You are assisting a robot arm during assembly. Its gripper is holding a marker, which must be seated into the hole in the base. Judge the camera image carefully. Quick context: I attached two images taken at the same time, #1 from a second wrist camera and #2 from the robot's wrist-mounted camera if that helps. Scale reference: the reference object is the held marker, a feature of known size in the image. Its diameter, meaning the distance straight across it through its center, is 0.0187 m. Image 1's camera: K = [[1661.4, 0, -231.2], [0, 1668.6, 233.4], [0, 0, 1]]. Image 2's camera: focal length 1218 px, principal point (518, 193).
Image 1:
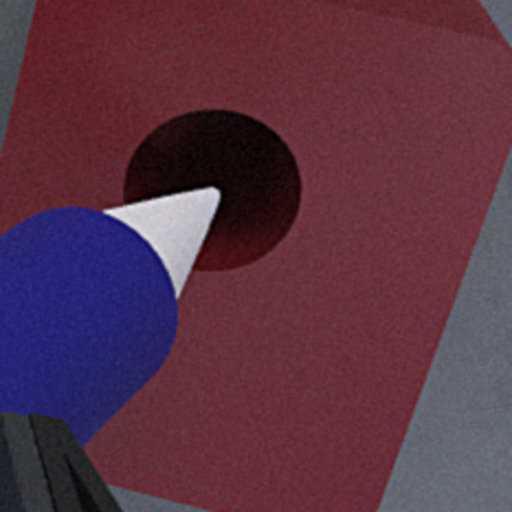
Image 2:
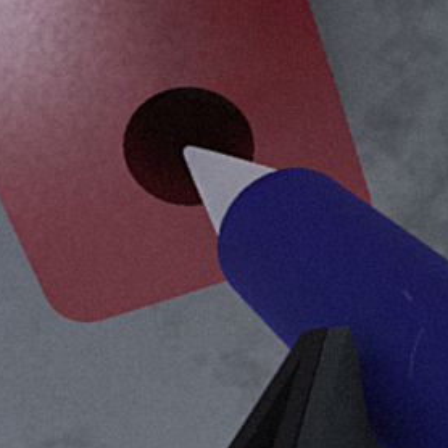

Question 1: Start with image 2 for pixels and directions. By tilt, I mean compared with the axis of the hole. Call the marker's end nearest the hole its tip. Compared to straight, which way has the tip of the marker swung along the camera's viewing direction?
Away from the camera
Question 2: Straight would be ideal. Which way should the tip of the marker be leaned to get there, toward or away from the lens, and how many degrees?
Toward the lens, 5.7°
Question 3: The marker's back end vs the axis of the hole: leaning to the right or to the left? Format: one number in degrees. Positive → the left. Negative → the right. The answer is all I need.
-17.3
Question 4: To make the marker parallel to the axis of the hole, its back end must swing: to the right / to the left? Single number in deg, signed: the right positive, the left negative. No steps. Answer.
-17.3
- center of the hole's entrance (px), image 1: (211, 191)
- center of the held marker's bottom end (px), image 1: (212, 196)
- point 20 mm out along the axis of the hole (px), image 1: (214, 258)
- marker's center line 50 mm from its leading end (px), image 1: (49, 329)
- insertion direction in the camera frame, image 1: [0.22, -0.37, 0.90]
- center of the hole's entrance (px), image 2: (189, 147)
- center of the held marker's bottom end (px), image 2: (189, 151)
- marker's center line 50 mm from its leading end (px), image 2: (312, 258)
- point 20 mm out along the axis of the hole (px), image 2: (187, 196)
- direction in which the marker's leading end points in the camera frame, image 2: [-0.52, -0.29, 0.81]
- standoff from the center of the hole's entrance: 1.7 mm
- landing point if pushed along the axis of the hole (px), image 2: (189, 148)
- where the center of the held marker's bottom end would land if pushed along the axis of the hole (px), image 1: (211, 190)
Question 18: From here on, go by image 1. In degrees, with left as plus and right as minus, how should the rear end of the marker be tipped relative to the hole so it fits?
-16.9°
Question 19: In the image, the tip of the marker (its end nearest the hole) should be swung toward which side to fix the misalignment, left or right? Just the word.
left
